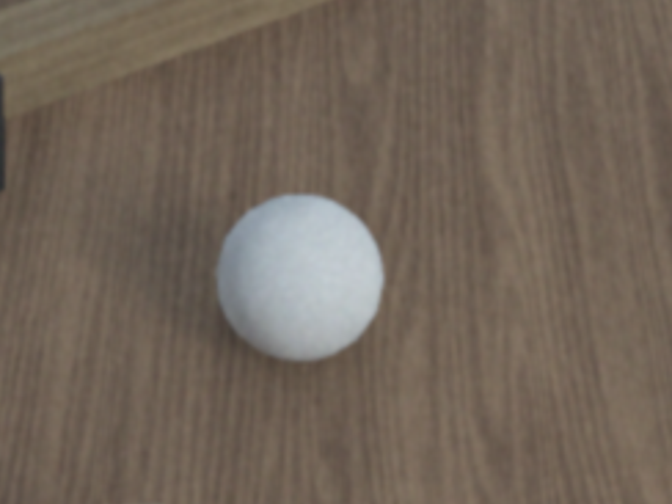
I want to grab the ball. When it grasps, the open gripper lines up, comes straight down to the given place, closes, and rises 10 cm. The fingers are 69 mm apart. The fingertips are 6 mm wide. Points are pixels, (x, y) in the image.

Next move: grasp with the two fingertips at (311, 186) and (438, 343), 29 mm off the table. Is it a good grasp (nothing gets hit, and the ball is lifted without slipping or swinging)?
No
